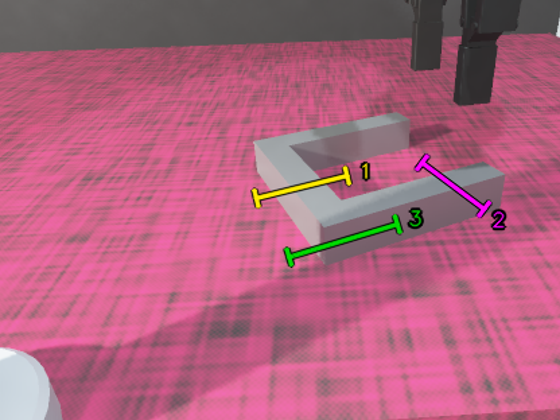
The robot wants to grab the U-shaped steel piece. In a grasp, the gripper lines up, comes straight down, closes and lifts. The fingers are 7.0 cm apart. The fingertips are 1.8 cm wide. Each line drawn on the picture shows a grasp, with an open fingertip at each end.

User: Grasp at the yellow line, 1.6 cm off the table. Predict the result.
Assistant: It slips out of the fingers as they lift.
